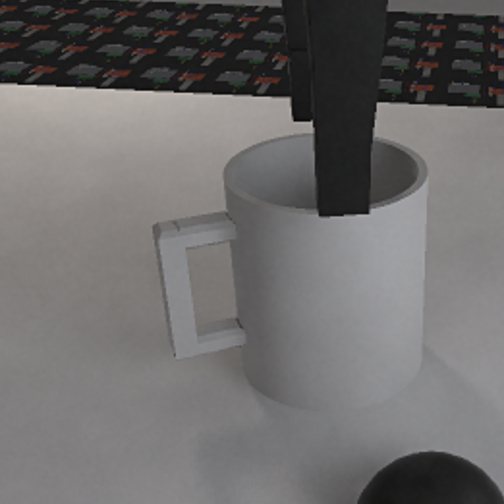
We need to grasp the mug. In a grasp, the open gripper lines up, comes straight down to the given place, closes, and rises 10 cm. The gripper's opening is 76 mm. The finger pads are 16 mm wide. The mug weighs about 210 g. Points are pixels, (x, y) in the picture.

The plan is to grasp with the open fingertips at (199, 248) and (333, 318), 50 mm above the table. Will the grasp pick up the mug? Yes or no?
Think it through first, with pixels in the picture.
Way in: clear.
The fingers overlap it by 36 mm from their tips.
Width at the pads: 55 mm
Once gripped, the pads press on it head-on.
Weight: about 210 g
Center of mass: (315, 284), 28 mm horizontally from the middle of where it's gripped
The pads can hold that.
Answer: Yes
